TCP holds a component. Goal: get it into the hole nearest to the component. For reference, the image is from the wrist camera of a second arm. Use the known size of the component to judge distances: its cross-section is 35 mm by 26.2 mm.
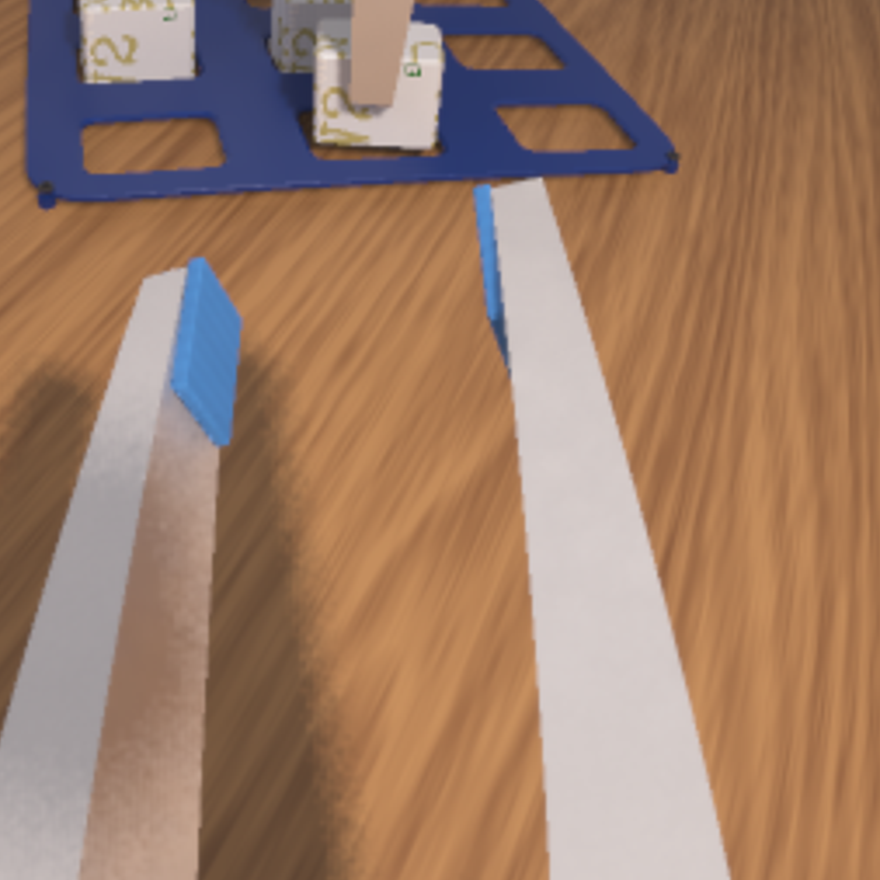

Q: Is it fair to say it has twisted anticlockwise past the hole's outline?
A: No

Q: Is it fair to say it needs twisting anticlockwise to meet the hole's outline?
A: Yes
